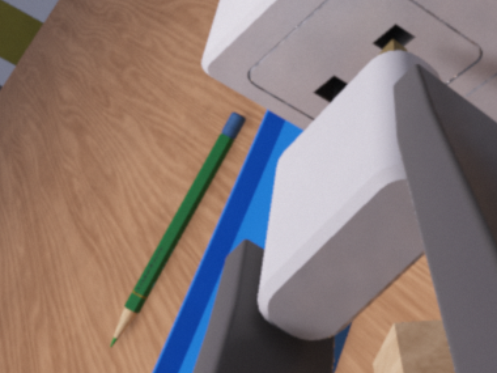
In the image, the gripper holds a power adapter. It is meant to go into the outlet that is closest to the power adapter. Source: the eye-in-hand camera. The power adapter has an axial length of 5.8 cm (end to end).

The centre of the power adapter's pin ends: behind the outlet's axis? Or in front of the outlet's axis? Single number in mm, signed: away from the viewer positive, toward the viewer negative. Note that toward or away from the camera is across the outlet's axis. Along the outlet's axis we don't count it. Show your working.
Leading end at x=358, y=86, outlet at x=362, y=65
Gap along the axis ≈ 6.8 mm
Pushed straight in, it lands at x=361, y=64
Its miss has a component of 1.0 px toward the viewer
Scale that way ≈ 3.09 px/mm
Offset = 1.0 / 3.09 = 0.3 mm
=> -0.3

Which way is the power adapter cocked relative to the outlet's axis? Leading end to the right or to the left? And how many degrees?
3 degrees left

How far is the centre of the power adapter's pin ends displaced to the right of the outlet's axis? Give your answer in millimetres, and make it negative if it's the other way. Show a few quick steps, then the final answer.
Leading end at x=358, y=86, outlet at x=362, y=65
Gap along the axis ≈ 6.8 mm
Pushed straight in, it lands at x=361, y=64
Its miss has a component of 1.8 px to the left
Scale that way ≈ 4.37 px/mm
Offset = 1.8 / 4.37 = 0.4 mm
=> -0.4

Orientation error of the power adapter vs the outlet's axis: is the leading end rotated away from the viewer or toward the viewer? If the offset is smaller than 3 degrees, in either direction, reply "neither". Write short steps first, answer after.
If it were straight, the power adapter would be seen about 46° from end-on
It's seen about 30° from end-on
Its tail end leans 46 - 30 = 16° toward the viewer, so its leading end points away from the viewer
=> away

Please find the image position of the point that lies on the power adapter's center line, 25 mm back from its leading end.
x=358, y=149

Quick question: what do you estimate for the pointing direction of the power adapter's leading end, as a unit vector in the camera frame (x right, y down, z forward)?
[-0.04, -0.43, 0.90]

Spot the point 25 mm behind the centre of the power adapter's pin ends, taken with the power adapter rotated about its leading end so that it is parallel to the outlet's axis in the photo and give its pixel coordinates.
x=348, y=175
